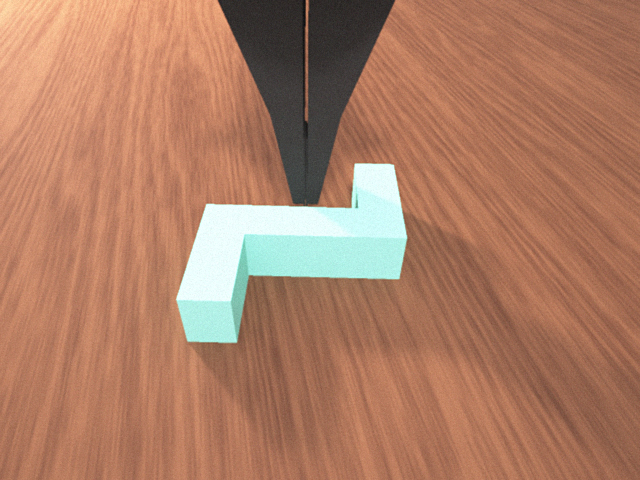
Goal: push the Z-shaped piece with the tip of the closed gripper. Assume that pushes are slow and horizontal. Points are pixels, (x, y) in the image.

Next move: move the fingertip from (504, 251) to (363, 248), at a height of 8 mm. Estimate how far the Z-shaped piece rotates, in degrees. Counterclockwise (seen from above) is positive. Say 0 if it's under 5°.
0
